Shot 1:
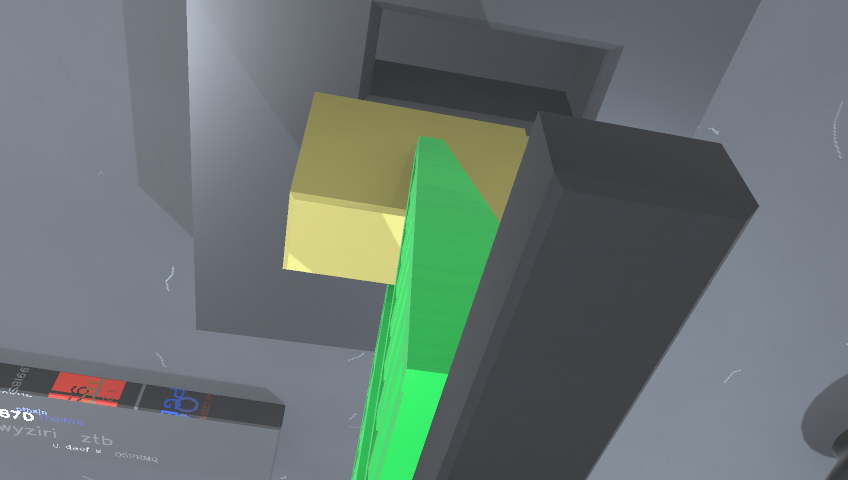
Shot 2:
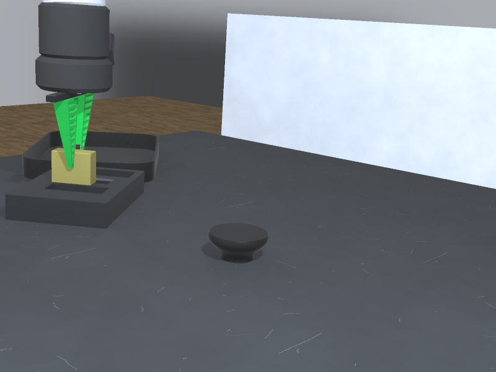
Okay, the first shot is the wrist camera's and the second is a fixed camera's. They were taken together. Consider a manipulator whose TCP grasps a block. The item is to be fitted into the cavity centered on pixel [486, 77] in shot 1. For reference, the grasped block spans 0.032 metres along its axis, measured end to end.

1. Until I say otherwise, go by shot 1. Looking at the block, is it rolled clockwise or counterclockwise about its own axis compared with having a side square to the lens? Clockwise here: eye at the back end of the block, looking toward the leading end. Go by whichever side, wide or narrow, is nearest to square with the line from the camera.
Clockwise
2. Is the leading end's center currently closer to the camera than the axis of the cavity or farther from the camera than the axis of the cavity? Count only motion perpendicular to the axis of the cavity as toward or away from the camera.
Farther
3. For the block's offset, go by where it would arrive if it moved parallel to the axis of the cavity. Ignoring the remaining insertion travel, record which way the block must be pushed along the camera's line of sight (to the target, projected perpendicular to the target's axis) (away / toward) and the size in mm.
Toward, 12.8 mm
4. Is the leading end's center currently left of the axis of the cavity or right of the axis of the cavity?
Left
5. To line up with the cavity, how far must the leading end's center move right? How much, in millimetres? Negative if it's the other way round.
14.0
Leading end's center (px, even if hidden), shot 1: (413, 143)
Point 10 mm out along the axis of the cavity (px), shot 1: (490, 105)
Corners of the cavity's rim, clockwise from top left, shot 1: (382, 13), (609, 54), (579, 134), (368, 100)
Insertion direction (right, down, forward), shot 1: [0.00, -0.64, 0.77]
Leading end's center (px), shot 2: (74, 182)
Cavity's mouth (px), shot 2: (89, 179)
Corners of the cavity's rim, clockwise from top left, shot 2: (67, 180), (73, 176), (111, 179), (106, 183)
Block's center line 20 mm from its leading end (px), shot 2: (74, 162)
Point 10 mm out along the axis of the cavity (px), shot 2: (89, 170)
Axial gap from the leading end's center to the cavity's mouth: 0.2 mm
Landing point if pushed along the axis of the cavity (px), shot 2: (74, 182)
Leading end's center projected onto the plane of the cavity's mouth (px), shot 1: (413, 143)
